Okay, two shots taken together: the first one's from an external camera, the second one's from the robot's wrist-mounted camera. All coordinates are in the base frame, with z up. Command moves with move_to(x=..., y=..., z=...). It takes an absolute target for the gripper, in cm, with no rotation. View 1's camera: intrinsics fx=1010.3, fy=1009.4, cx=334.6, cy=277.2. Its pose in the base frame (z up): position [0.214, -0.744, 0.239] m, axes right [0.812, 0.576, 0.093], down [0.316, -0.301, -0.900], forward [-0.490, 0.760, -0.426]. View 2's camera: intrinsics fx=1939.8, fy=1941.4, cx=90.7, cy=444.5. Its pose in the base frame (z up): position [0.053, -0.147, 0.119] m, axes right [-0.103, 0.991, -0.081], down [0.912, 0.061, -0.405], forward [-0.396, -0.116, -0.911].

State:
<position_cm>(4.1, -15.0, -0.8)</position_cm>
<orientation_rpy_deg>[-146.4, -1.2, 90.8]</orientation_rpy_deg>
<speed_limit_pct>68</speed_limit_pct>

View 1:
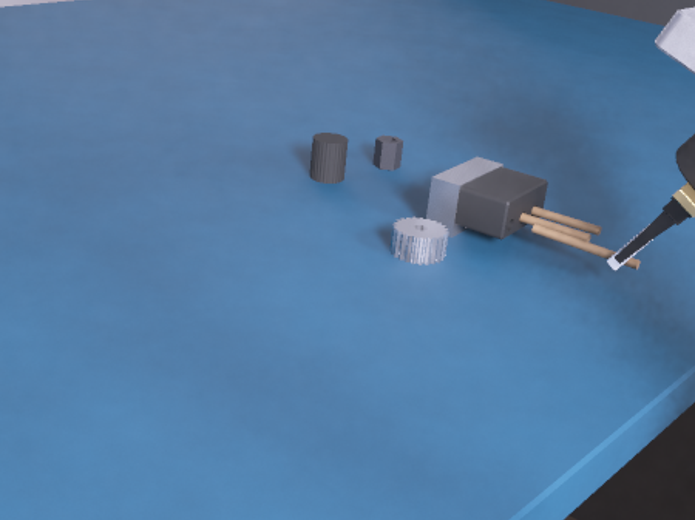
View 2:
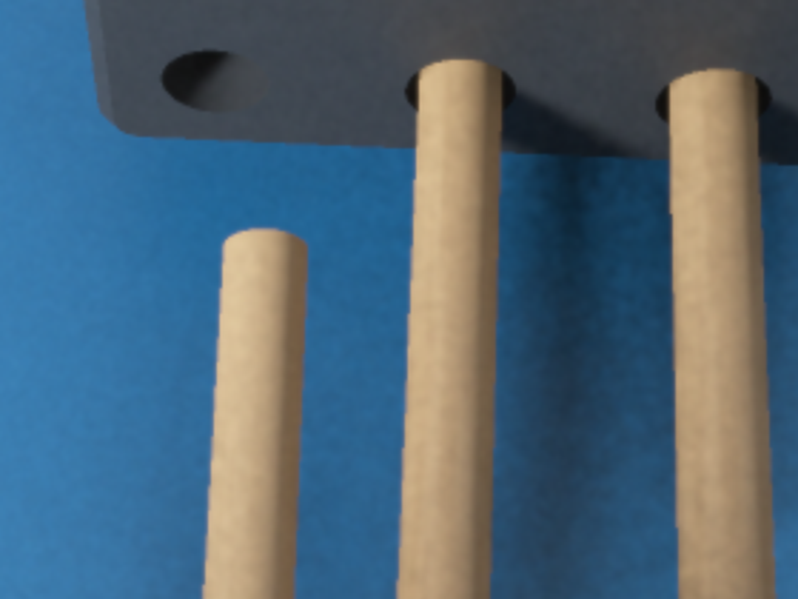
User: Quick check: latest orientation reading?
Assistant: [-146.4, -1.2, 90.8]

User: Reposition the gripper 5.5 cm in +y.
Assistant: move_to(x=4.1, y=-9.5, z=-0.8)
